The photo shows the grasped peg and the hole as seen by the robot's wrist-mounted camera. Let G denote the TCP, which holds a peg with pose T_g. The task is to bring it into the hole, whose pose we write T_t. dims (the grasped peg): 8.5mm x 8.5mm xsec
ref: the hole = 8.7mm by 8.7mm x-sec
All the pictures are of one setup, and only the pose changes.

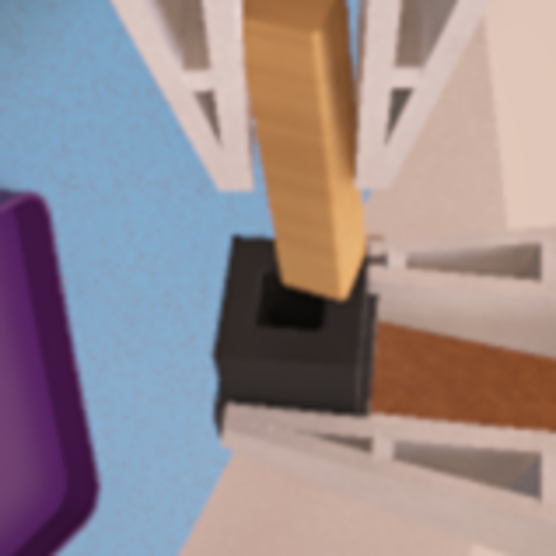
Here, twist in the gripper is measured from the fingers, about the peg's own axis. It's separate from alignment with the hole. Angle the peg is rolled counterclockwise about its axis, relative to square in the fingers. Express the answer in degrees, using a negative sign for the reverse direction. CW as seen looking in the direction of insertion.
-22
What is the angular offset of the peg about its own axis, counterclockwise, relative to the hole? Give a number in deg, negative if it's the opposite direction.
-15
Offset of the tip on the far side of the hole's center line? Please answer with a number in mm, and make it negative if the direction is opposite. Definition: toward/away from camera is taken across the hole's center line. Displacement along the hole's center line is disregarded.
1
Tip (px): (324, 264)
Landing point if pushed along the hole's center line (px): (325, 291)

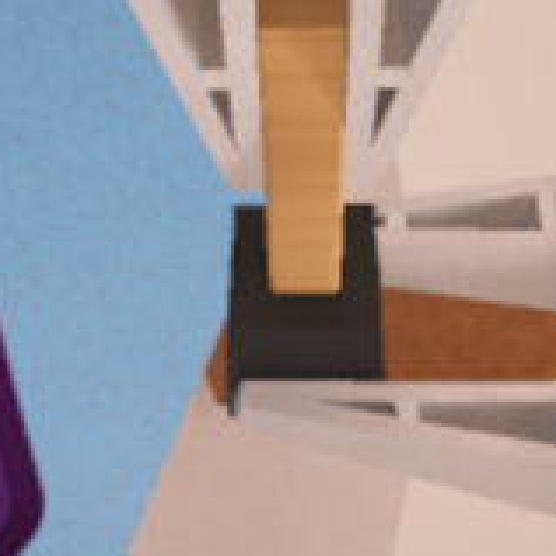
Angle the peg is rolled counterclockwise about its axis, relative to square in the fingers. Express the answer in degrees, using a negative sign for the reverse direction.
0
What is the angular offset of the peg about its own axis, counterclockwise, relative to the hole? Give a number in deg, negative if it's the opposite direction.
0
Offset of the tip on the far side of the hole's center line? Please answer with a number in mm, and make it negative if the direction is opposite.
0
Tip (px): (304, 263)
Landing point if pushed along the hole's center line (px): (304, 263)

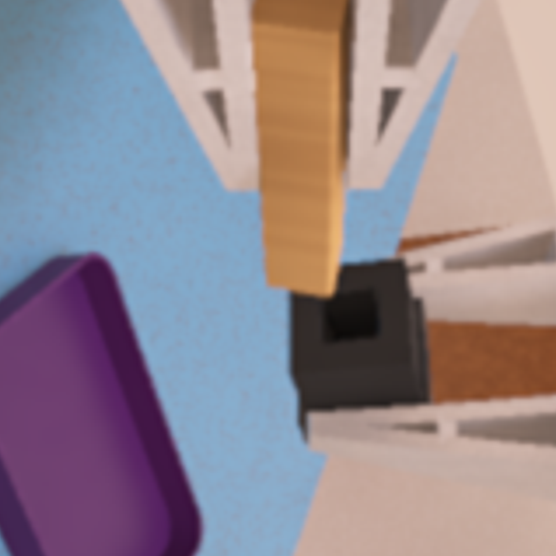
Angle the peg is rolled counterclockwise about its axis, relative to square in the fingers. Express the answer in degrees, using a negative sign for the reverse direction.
-11
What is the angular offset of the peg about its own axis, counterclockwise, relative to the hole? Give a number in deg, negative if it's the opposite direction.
-11
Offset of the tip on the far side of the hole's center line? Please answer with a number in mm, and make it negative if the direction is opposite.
-8
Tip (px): (304, 263)
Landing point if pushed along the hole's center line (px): (338, 366)

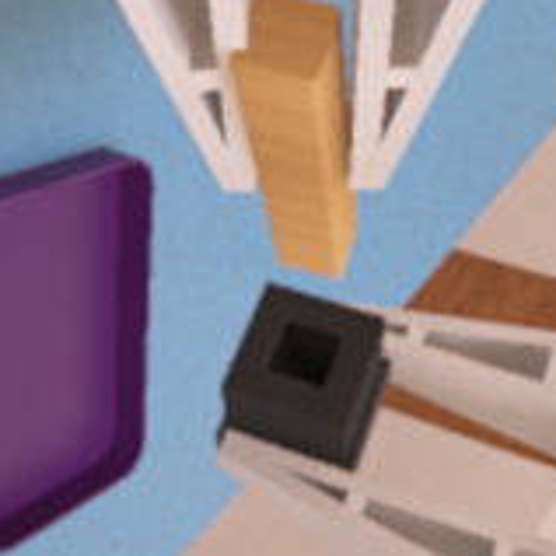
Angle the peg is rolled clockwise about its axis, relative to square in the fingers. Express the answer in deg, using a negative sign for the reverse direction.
18
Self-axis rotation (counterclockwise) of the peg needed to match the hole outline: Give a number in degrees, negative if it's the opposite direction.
-2
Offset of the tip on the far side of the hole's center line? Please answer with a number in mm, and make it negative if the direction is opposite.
4
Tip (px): (318, 241)
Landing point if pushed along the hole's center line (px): (317, 327)

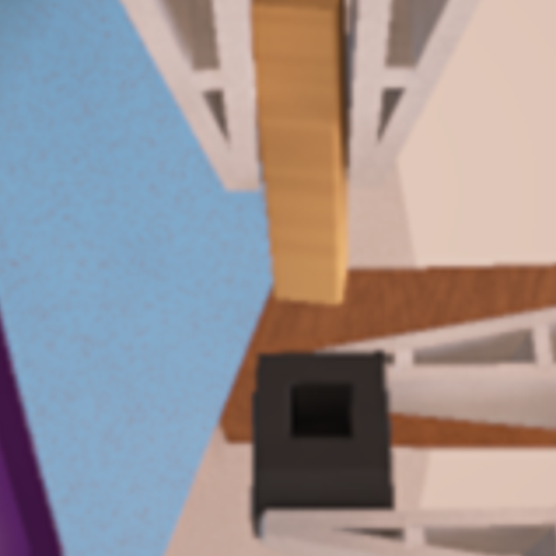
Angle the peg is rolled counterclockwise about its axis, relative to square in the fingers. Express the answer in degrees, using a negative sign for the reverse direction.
-9
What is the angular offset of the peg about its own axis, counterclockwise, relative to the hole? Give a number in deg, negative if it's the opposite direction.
-9
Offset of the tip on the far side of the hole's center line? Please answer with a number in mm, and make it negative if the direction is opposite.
7
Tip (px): (311, 273)
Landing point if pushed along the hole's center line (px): (313, 366)

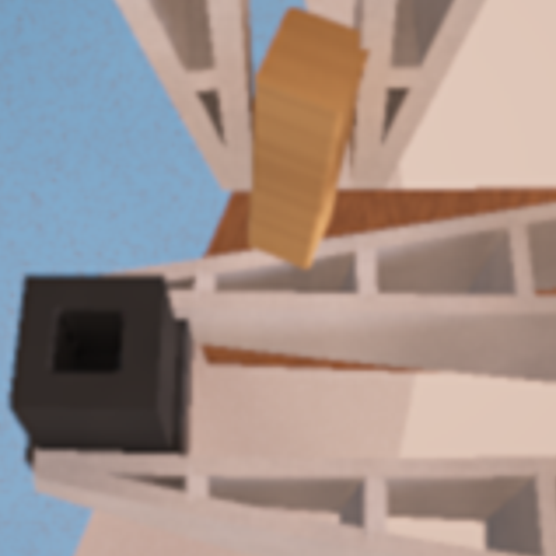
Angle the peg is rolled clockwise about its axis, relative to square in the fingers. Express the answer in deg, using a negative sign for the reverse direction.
22
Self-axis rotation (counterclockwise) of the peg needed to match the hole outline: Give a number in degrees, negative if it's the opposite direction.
22
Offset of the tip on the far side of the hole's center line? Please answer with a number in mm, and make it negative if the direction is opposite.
9
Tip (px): (289, 229)
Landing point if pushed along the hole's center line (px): (289, 238)

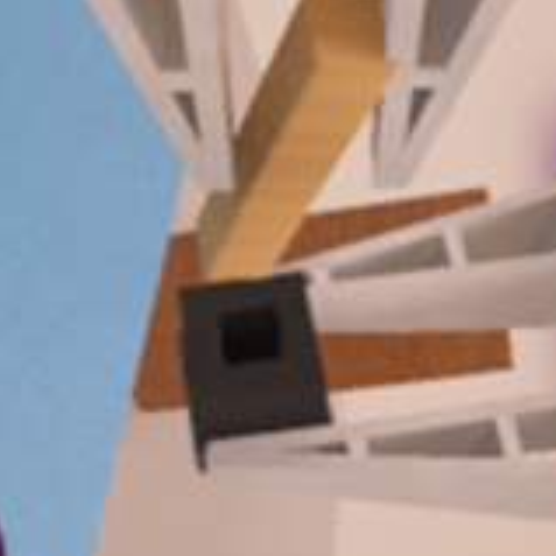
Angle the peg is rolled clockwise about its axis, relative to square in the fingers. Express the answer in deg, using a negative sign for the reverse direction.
-10
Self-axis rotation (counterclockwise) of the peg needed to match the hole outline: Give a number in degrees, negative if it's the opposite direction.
-1
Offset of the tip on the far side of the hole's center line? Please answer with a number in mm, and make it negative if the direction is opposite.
1
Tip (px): (231, 247)
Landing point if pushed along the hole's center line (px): (240, 326)

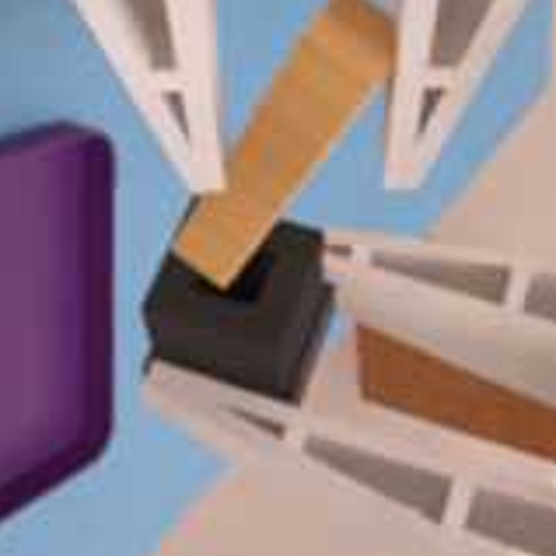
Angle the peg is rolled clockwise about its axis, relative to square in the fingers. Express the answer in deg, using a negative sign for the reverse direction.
31
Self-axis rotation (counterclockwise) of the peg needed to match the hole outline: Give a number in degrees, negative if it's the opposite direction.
11
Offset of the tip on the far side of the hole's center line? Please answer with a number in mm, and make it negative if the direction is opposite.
1
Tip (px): (214, 245)
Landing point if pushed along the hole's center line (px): (216, 262)
